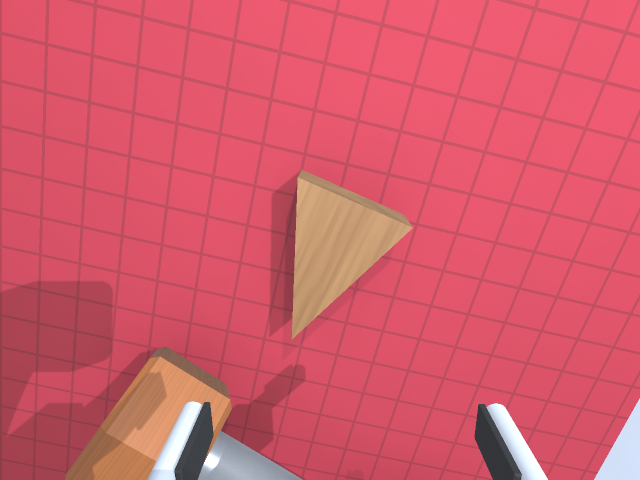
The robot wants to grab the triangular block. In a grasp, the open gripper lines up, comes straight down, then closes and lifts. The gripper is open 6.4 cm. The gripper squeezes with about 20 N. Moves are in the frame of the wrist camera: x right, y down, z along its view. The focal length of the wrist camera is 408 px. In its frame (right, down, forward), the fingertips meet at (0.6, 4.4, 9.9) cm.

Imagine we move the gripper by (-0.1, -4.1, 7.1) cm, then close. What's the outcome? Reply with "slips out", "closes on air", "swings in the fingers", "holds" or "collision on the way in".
holds

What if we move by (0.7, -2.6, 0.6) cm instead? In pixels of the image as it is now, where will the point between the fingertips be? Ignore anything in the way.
(368, 307)

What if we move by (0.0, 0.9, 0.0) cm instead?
(342, 455)

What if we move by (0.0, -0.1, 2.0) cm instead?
(339, 387)

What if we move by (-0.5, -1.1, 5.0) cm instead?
(321, 328)
